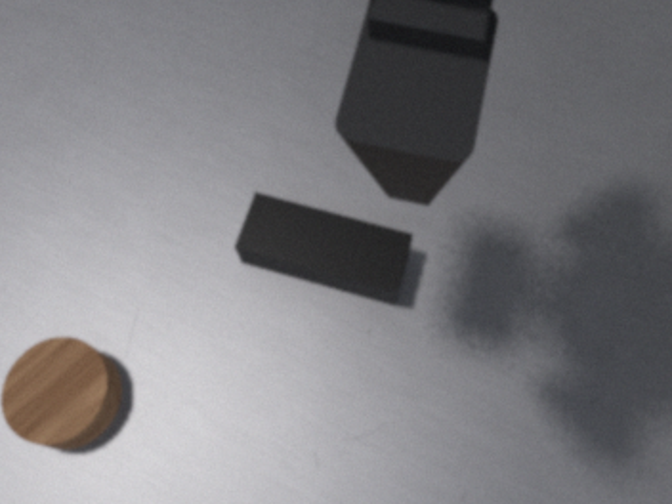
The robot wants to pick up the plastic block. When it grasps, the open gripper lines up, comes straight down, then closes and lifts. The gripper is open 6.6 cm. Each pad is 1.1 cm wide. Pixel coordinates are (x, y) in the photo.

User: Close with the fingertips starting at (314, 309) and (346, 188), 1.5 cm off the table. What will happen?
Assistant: It's held firmly, and lifts cleanly.
